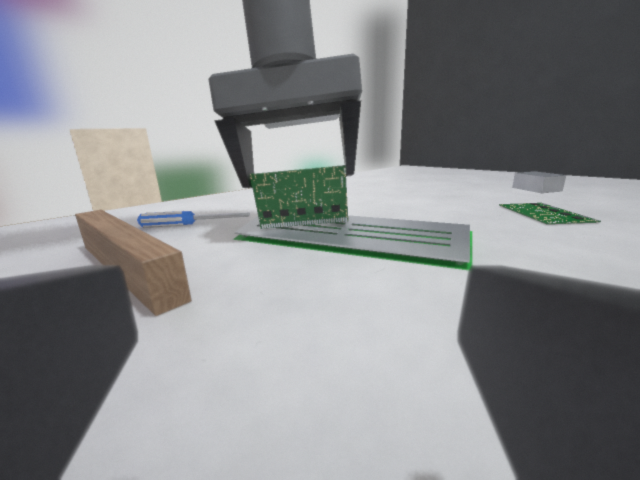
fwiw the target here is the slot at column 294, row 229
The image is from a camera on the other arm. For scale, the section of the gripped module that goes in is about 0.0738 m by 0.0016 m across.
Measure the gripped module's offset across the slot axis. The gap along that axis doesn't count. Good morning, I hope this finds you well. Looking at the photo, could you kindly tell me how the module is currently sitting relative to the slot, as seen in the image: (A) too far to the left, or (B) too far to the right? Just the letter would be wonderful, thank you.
B
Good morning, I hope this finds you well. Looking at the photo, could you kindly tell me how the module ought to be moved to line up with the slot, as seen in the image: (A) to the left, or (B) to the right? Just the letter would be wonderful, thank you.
A
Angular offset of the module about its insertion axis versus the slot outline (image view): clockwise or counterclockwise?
counterclockwise
